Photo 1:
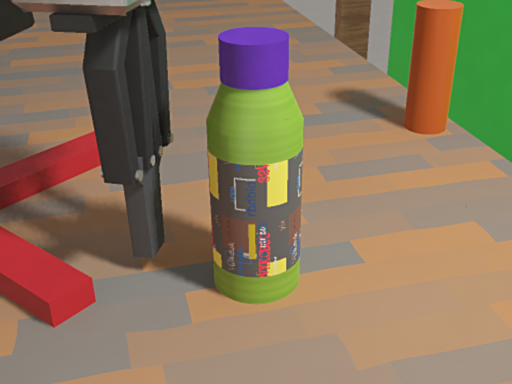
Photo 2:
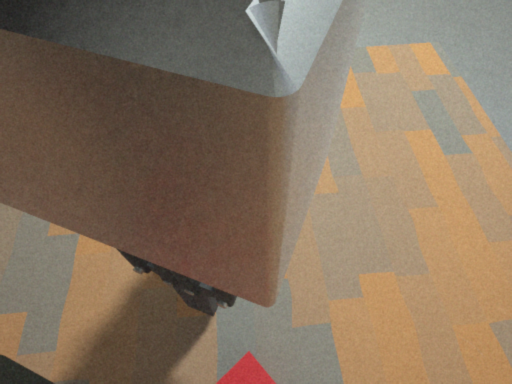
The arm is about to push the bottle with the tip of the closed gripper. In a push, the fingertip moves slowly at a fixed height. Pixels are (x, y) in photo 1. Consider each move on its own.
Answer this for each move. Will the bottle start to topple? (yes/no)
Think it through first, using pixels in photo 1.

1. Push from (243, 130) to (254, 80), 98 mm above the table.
Center of mass: (255, 181)
The push is 98 mm up, and the edge of the base is 20 mm past the center of mass.
Tipping takes table friction over about 0.2, and most tables have more.
Answer: yes

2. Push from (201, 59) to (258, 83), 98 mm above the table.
Center of mass: (255, 181)
The push is 98 mm up, and the edge of the base is 20 mm past the center of mass.
Tipping takes table friction over about 0.2, and most tables have more.
Answer: yes
